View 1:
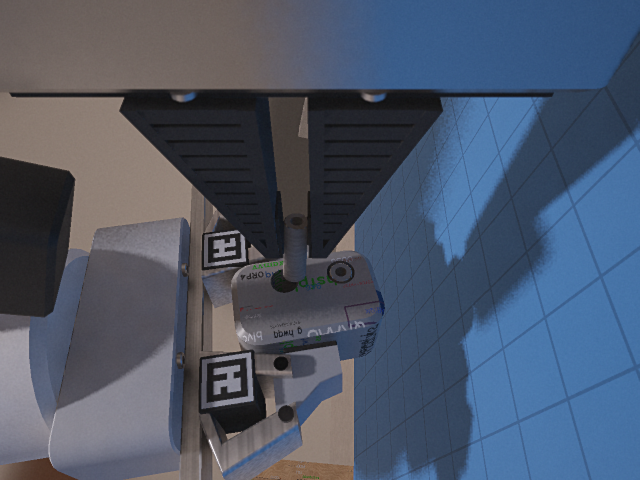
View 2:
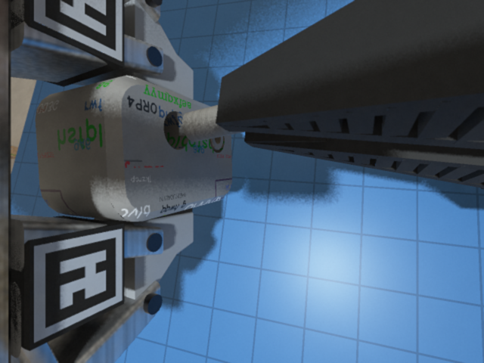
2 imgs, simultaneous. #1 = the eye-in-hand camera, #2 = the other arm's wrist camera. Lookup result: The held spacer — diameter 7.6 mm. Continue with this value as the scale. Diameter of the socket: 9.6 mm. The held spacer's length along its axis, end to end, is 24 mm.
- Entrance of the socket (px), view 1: (284, 280)
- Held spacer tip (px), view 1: (294, 273)
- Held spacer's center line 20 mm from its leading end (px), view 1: (296, 230)
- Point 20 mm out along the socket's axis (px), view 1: (282, 243)
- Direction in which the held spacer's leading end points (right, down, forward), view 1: [-0.07, 0.71, 0.70]
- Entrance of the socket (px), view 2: (177, 130)
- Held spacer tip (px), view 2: (191, 127)
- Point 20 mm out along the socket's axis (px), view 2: (250, 122)
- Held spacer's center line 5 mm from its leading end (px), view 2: (207, 123)
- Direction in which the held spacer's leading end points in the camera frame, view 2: [-0.93, 0.11, 0.36]
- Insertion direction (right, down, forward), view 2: [-0.91, 0.00, 0.41]
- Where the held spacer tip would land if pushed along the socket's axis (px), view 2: (186, 127)
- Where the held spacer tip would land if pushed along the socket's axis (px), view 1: (294, 276)

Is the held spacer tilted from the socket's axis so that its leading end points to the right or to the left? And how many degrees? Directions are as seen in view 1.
Left, 3 degrees

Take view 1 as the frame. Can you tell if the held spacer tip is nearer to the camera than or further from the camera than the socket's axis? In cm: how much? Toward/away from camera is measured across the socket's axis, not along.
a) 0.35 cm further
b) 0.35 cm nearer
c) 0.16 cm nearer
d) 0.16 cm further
d

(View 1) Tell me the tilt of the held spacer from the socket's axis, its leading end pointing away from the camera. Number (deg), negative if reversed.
-7

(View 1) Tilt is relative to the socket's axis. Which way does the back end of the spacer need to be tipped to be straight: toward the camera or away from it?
The back end needs to be tipped toward the camera.

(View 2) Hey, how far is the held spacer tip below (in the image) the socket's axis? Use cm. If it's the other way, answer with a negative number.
-0.05
